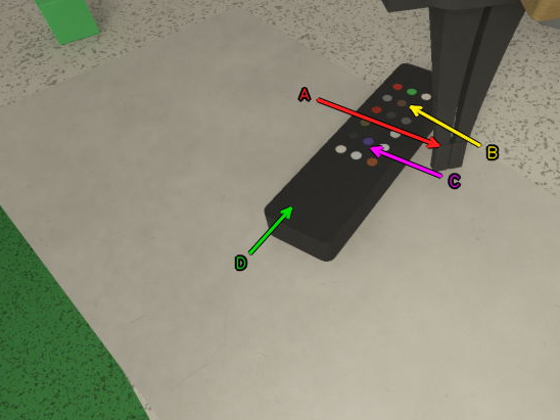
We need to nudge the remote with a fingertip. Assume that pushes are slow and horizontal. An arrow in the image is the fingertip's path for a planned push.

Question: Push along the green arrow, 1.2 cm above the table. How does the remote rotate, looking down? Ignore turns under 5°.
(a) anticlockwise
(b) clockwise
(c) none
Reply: c
